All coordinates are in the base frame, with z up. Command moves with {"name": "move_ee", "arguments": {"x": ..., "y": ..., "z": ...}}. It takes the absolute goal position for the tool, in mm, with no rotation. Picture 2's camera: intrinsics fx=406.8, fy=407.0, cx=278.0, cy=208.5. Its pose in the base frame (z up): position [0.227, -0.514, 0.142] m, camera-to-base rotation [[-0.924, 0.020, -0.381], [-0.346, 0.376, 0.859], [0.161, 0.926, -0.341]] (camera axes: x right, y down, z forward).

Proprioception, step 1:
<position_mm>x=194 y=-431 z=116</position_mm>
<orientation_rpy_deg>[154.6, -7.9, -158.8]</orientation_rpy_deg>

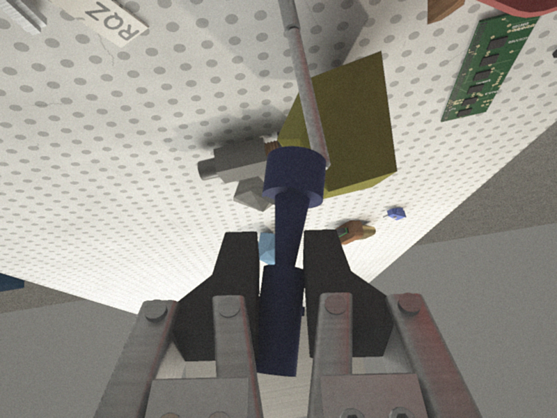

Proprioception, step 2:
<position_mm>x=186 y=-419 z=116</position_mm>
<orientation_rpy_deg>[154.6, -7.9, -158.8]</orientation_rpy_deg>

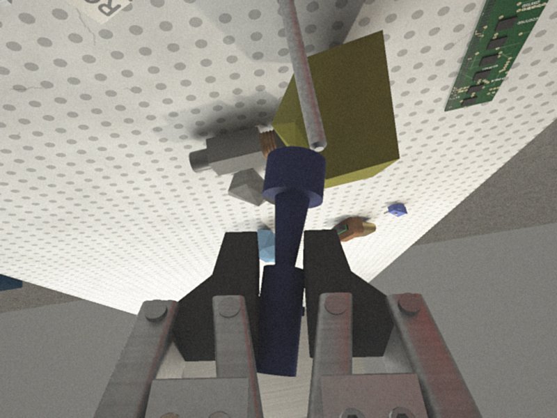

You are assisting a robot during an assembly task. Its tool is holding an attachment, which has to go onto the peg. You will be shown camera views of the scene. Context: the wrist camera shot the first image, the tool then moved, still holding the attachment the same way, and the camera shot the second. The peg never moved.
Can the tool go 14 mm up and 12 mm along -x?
{"name": "move_ee", "arguments": {"x": 174, "y": -419, "z": 130}}
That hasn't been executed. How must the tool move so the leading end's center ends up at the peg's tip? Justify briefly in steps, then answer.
Now at x=186 y=-419 z=116
Move by x=-7 y=-1 z=-3
x: 186 - 7 = 179
y: -419 - 1 = -420
z: 116 - 3 = 113
Answer: {"name": "move_ee", "arguments": {"x": 179, "y": -420, "z": 113}}
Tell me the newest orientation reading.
[154.6, -7.9, -158.8]
